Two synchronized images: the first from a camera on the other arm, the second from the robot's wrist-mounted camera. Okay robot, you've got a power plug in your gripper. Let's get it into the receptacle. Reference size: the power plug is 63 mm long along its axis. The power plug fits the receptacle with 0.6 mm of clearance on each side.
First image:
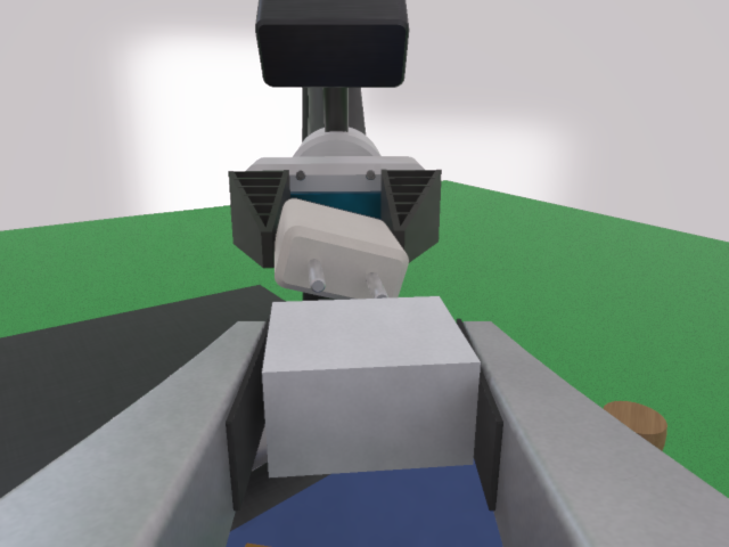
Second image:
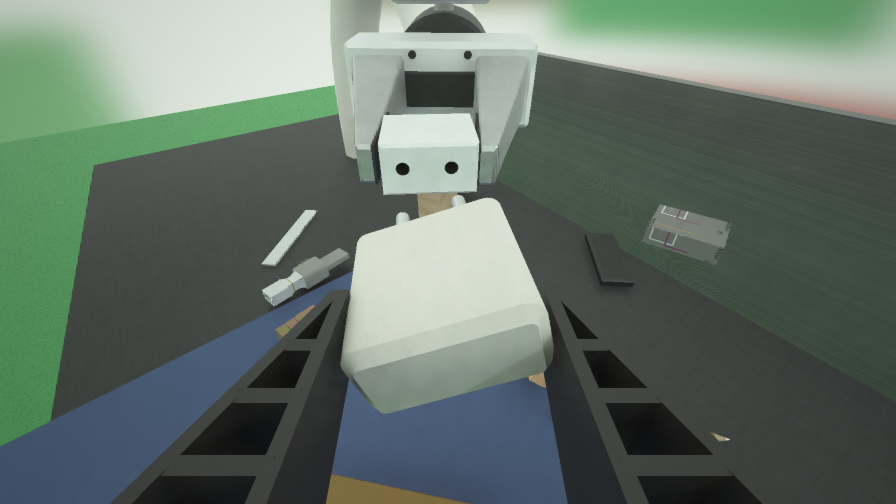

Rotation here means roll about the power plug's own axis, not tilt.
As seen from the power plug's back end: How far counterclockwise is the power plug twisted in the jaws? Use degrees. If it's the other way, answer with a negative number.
+16
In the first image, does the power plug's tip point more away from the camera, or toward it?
Toward
